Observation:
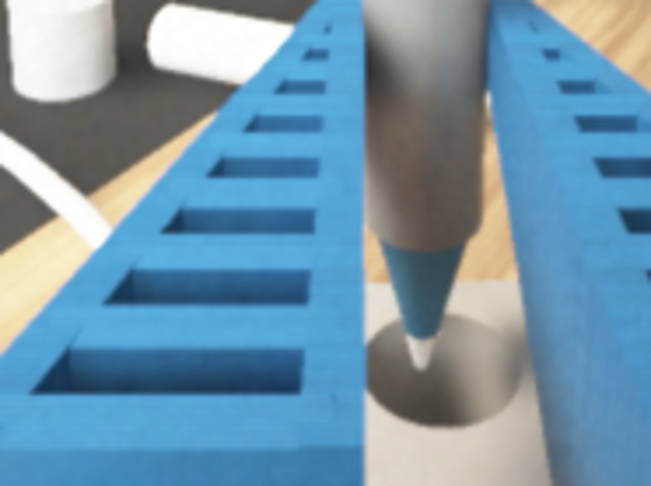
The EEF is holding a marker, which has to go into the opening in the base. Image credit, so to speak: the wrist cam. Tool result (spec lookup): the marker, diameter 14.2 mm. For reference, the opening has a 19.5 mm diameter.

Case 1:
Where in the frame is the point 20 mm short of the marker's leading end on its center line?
(423,216)

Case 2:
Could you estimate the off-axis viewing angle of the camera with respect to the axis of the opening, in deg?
50

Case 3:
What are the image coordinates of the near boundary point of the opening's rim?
(439,428)

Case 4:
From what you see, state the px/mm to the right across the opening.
8.3

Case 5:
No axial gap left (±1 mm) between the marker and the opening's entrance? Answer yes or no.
Yes

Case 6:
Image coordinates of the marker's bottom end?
(421,364)

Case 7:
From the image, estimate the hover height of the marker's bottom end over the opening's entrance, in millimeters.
0.1

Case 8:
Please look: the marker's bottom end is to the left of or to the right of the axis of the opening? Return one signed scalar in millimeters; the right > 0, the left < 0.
-2.3

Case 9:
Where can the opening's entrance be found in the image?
(440,366)

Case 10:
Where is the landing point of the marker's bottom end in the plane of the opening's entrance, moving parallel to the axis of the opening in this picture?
(421,365)

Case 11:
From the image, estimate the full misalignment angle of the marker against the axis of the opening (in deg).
0
